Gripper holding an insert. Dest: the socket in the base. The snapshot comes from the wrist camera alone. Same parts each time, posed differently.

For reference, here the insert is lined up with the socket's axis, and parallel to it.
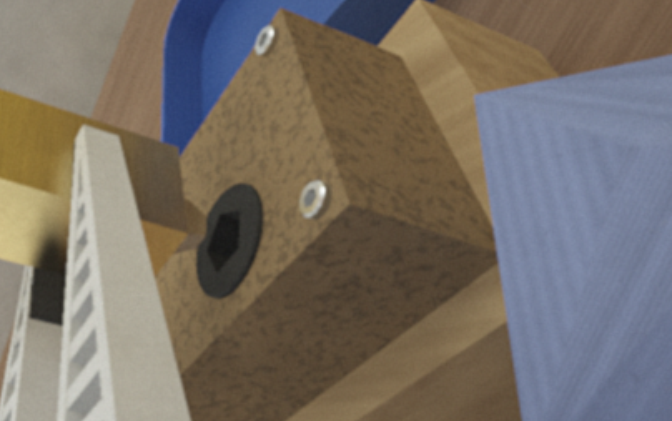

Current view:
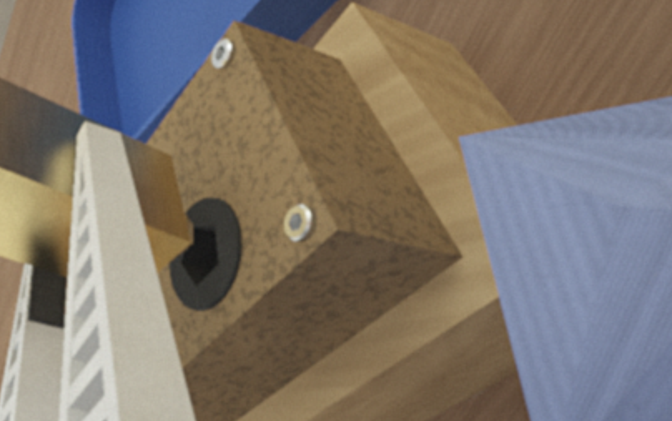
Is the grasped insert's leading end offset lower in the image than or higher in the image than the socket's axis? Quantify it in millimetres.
2.3 mm higher
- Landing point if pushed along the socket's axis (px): (200, 241)

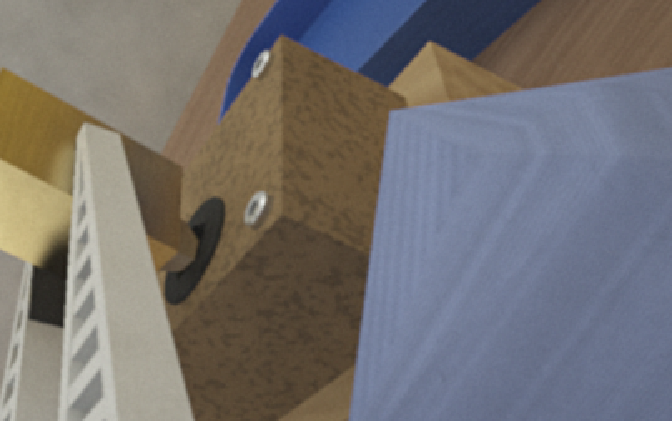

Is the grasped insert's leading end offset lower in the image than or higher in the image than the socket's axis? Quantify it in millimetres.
1.1 mm lower
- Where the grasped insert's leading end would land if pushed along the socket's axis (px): (192, 256)

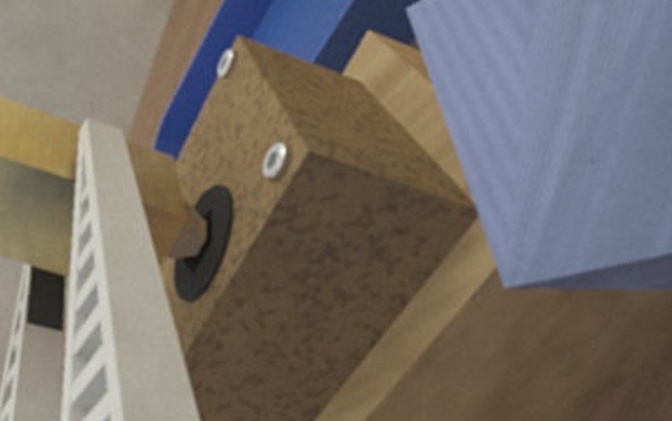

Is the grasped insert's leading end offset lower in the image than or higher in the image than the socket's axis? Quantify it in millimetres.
0.7 mm higher
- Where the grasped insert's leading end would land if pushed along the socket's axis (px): (200, 238)

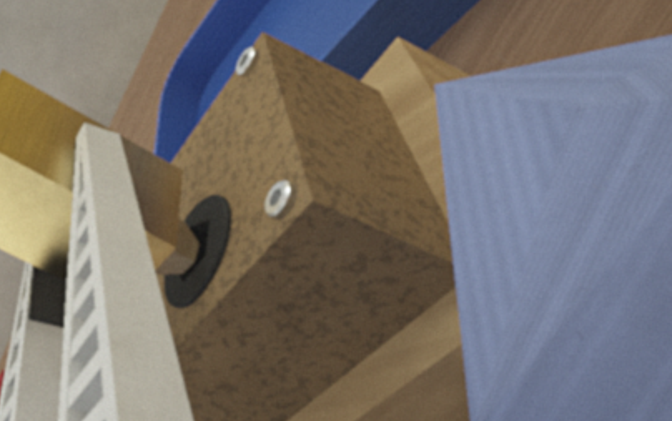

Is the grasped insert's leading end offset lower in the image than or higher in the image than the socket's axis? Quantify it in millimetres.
1.8 mm lower
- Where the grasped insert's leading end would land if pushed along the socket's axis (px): (191, 258)
